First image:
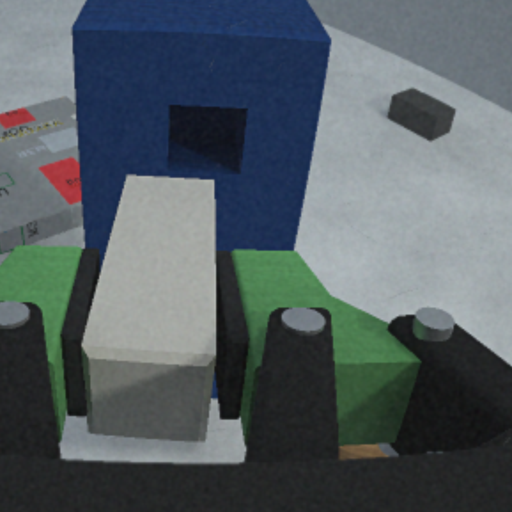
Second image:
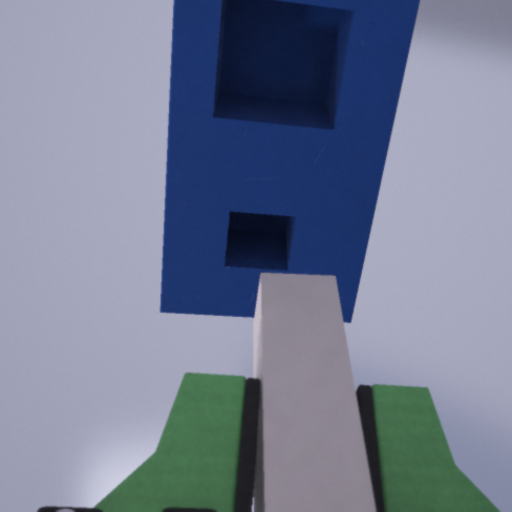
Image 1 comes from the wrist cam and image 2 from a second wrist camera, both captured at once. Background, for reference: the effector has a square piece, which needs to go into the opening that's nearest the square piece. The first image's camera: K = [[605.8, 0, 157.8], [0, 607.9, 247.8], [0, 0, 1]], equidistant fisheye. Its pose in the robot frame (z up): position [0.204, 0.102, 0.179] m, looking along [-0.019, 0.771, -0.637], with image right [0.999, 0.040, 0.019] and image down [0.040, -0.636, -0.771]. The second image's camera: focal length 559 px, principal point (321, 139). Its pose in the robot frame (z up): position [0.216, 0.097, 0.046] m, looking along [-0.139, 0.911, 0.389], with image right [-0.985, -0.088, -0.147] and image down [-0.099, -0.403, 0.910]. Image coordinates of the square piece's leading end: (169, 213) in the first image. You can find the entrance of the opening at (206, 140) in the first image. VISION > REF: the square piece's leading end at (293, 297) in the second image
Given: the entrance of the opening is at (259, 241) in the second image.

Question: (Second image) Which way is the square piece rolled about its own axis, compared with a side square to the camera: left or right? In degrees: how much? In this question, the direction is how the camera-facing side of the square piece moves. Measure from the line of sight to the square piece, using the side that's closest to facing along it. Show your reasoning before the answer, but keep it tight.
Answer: Across its tip, its midline runs from (261, 296) to (324, 298)
Square to the camera, that would run from (261, 300) to (324, 294)
So it's rolled about 11° right
Answer: right, 11°

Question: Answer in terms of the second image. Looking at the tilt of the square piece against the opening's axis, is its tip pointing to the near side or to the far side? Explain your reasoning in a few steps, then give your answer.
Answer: If it were straight, the square piece would be seen about 40° from end-on
It's seen about 47° from end-on
Its back end leans 47 - 40 = 7° to the far side, so its tip points to the near side
Answer: near side

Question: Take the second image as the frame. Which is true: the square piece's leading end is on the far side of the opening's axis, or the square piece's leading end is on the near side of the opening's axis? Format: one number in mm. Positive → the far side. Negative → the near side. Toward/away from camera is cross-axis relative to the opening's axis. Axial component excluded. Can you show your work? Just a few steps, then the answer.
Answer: The second image: tip at (293, 297), opening at (259, 241)
The first image: tip at (169, 213), opening at (206, 140)
Let g be the gap along the axis, d the offset away from the second image's camera, and s the offset to the right in the second image
s ≈ 6.9 mm
In the second image it looks 10.8 mm out along the axis: 0.56 g + 0.83 d - 0.04 s = 10.8
In the first image it looks 11.9 mm out along the axis: 0.49 g - 0.87 d + 0.02 s = 11.9
Solving: g = 21.7 mm, d = -1.3 mm
Answer: -1.3
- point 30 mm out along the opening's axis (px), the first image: (210, 234)
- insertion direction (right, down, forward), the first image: [0.04, -0.64, 0.77]
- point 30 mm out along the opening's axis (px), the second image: (257, 335)
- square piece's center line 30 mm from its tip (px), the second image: (305, 447)
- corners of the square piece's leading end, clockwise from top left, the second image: (265, 272), (329, 275), (319, 319), (258, 318)
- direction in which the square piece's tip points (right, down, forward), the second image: [-0.10, -0.52, 0.85]
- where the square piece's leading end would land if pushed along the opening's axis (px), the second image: (289, 235)
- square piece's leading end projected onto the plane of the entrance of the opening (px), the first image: (172, 149)

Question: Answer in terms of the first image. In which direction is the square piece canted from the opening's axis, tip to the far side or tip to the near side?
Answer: far side
